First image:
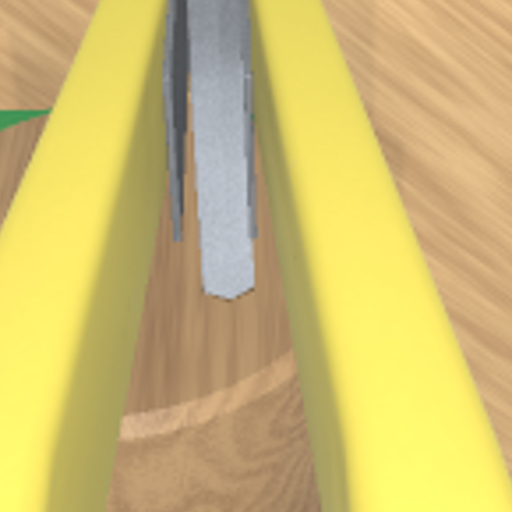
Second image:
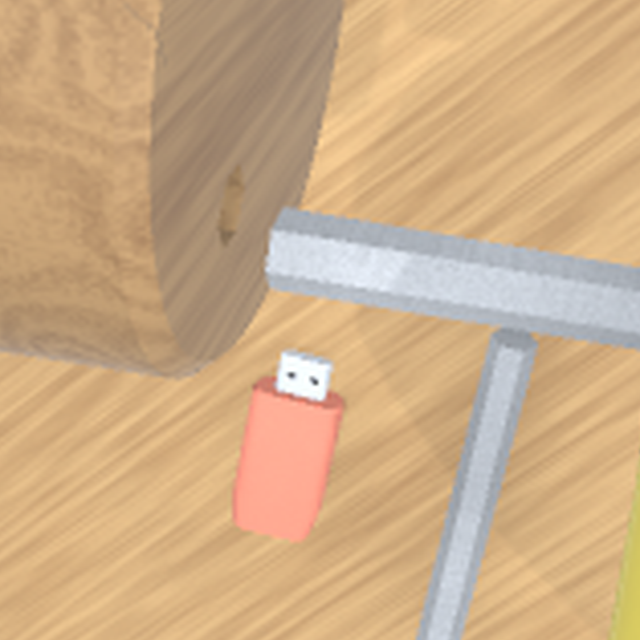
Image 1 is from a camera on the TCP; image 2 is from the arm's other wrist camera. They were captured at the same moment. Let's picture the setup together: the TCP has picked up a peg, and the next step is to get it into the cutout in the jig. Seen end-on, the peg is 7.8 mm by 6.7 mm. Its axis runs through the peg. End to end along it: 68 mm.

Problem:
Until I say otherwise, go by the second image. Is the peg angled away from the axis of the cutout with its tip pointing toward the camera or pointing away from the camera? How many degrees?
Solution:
0 degrees

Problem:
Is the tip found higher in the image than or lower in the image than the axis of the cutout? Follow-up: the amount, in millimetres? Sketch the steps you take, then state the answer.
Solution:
Tip at (277, 248), cutout at (231, 206)
Gap along the axis ≈ 6.0 mm
Pushed straight in, it lands at (210, 237)
Its miss has a component of 33.8 px down in the image
Scale that way ≈ 10.63 px/mm
Offset = 33.8 / 10.63 = 3.2 mm
So: 3.2 mm lower

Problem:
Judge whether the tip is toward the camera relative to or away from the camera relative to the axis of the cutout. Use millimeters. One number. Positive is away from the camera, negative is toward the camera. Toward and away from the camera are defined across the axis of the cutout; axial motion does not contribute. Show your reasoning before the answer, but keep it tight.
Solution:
The second image: tip at (277, 248), cutout at (231, 206)
The first image: tip at (227, 279), cutout at (228, 280)
Let g be the gap along the axis, d the offset away from the second image's camera, and s the offset downward in the second image
s ≈ 3.2 mm
In the second image it looks 4.5 mm out along the axis: 0.97 g + 0.23 d = 4.5
In the first image it looks 0.0 mm across the axis (right is positive): 0.5 d + 0.87 s = 0.0
Solving: g = 6.0 mm, d = -5.6 mm
So: -5.6
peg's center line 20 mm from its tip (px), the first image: (222, 159)
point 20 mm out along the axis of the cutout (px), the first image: (222, 166)
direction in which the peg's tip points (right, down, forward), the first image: [0.03, 0.89, 0.46]
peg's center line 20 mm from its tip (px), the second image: (494, 284)
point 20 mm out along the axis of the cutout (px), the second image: (442, 242)
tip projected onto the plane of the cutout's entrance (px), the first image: (229, 312)

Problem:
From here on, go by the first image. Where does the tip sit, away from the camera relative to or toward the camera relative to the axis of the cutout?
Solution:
toward
